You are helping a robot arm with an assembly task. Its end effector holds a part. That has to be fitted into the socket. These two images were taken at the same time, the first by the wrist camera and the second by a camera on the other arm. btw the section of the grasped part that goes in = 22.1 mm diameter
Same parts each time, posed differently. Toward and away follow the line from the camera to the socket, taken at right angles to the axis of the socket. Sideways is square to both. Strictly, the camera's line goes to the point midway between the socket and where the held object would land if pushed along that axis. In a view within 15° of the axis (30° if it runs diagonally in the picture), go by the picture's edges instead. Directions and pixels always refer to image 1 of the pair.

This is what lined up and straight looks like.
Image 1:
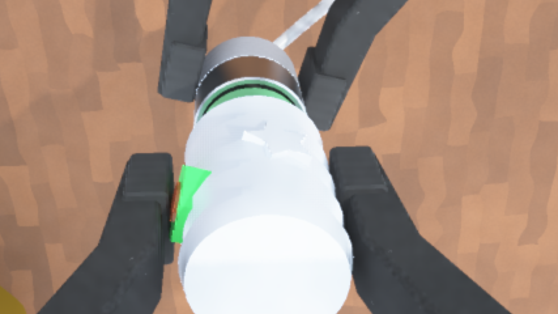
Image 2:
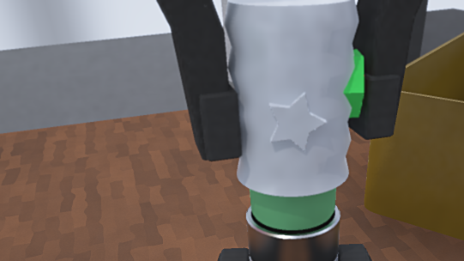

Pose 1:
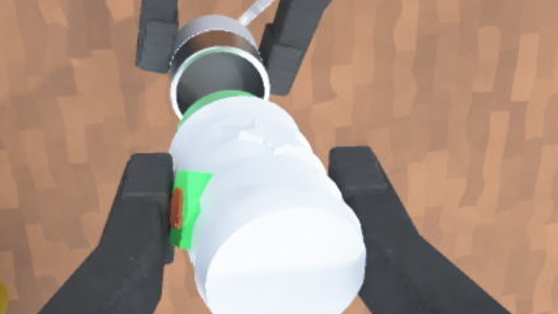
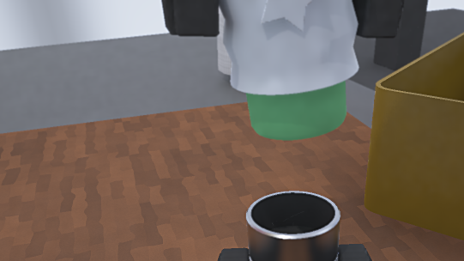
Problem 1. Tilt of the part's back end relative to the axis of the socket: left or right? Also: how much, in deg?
Right, 6°

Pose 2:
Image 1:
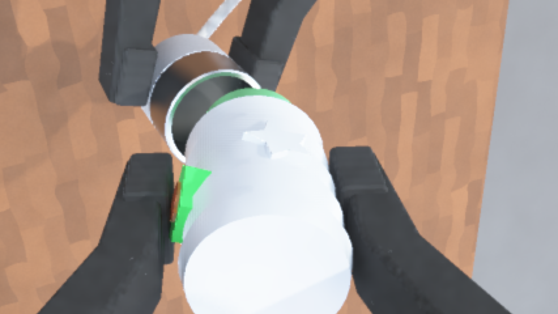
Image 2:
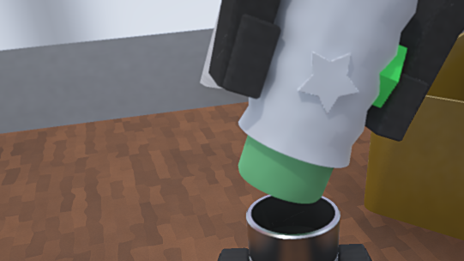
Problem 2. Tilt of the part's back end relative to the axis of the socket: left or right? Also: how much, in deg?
Left, 17°

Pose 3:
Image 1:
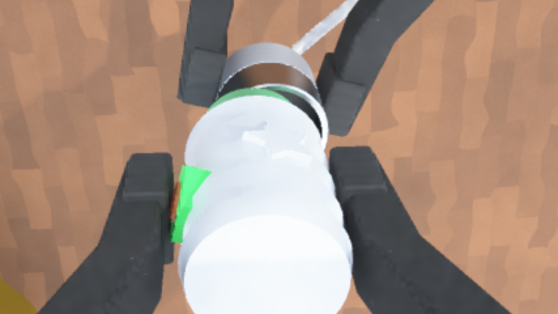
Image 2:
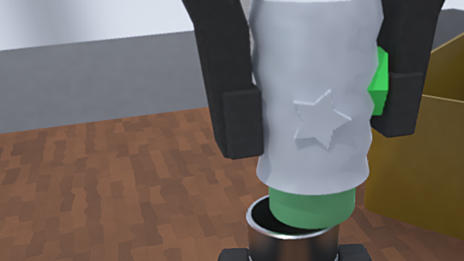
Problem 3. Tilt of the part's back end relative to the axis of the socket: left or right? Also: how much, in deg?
0°
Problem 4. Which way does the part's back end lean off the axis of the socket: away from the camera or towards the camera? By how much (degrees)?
0°

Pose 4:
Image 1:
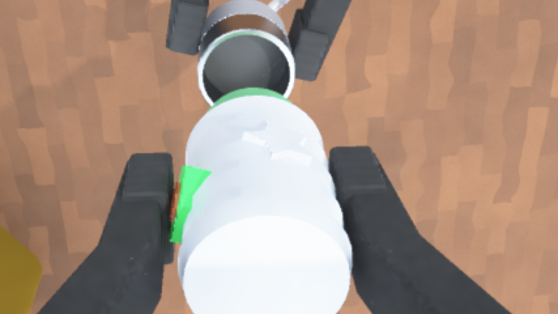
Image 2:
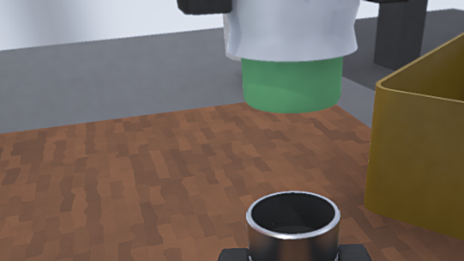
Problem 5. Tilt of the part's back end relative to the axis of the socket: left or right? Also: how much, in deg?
0°
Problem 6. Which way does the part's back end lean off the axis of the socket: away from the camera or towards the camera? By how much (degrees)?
0°
